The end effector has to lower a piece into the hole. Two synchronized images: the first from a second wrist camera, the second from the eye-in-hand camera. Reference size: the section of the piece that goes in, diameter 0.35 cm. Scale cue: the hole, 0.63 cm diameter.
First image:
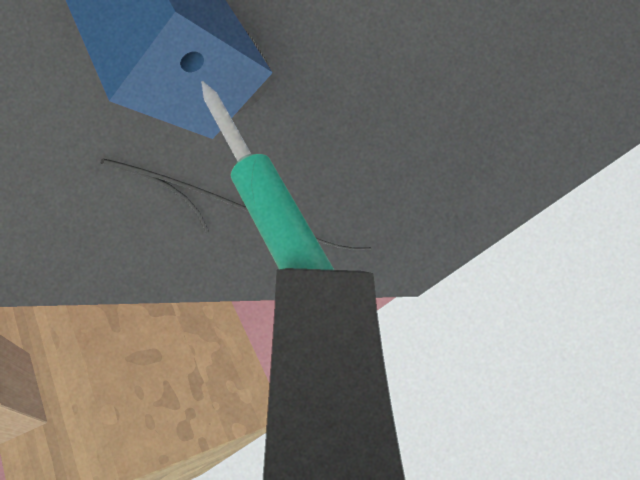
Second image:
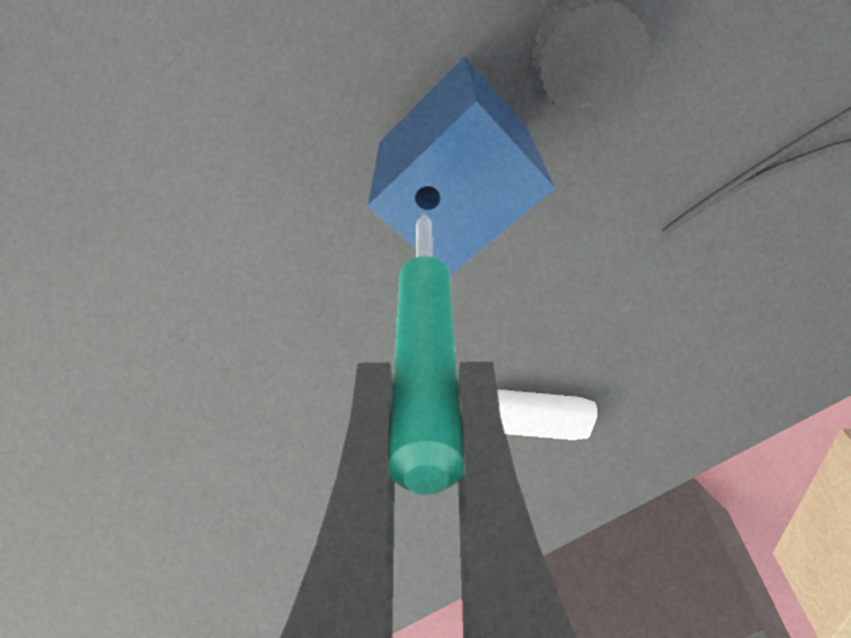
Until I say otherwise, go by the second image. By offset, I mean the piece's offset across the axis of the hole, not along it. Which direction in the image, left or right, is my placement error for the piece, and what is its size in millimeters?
Left, 0.9 mm
